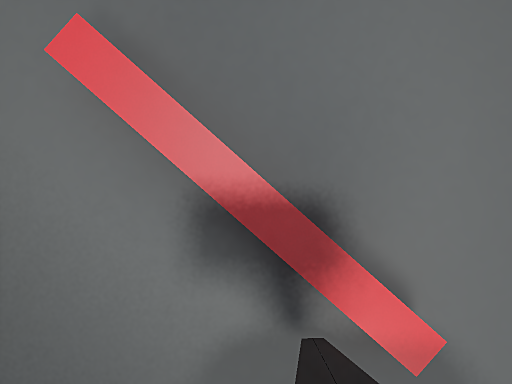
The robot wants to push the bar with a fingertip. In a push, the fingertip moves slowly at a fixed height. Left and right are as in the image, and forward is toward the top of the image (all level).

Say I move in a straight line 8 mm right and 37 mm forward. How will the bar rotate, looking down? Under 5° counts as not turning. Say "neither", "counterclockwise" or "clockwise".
counterclockwise
